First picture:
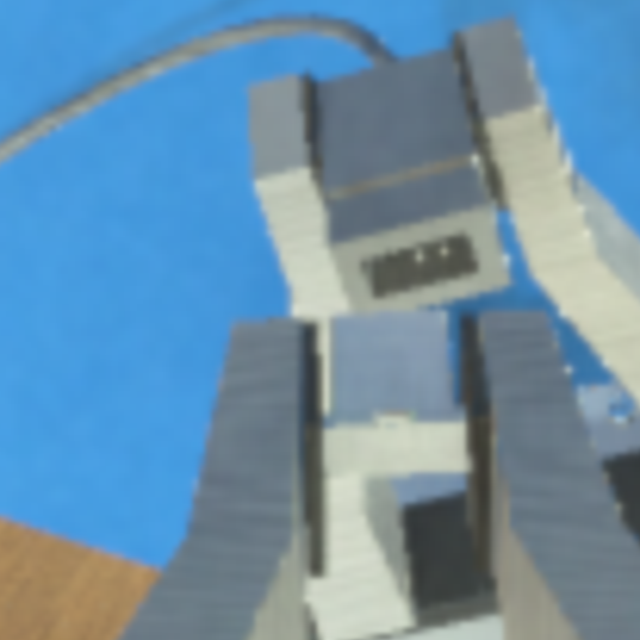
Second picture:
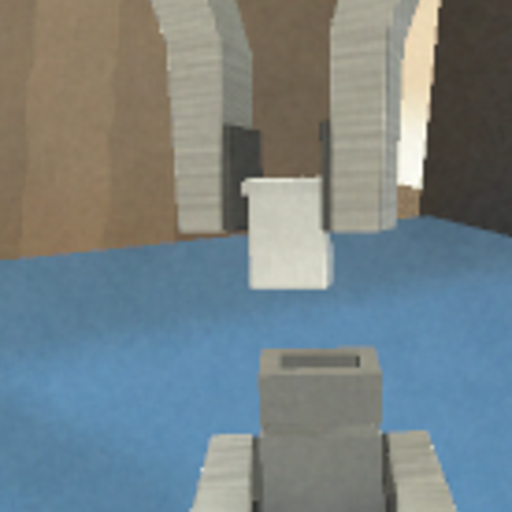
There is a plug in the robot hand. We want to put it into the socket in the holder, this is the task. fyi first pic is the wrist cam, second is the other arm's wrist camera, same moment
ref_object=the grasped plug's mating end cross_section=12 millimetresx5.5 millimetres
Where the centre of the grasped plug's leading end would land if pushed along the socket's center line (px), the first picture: [380, 259]
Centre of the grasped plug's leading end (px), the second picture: [292, 286]
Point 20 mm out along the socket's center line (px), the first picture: [439, 403]
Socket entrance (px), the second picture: [318, 360]
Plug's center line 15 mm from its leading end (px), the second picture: [288, 189]
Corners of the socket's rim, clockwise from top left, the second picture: [278, 354], [358, 353], [361, 367], [277, 368]

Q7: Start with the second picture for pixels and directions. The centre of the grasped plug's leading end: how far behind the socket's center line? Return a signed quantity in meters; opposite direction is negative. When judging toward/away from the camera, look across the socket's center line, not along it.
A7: 0.0023

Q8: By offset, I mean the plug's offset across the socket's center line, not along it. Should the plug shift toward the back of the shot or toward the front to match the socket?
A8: Toward the front

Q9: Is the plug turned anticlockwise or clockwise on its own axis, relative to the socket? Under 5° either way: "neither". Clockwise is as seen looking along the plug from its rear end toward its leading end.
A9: Clockwise
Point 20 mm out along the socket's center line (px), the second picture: [316, 232]
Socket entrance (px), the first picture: [420, 266]
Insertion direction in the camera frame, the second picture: [0.02, 0.99, 0.10]
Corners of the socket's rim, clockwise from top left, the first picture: [358, 259], [468, 231], [481, 272], [373, 299]
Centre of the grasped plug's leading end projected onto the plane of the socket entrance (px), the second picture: [293, 356]
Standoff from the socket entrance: 0.0111 m

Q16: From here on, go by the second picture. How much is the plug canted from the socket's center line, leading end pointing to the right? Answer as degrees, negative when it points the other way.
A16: 1
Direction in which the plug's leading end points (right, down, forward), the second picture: [0.04, 1.00, 0.03]
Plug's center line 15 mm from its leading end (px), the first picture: [394, 436]
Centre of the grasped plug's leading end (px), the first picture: [388, 331]

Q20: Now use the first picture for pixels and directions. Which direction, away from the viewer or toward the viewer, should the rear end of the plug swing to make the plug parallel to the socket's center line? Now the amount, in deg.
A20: Away, 4°

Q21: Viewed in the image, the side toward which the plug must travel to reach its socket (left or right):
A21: Right

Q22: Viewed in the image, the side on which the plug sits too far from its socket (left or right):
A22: Left
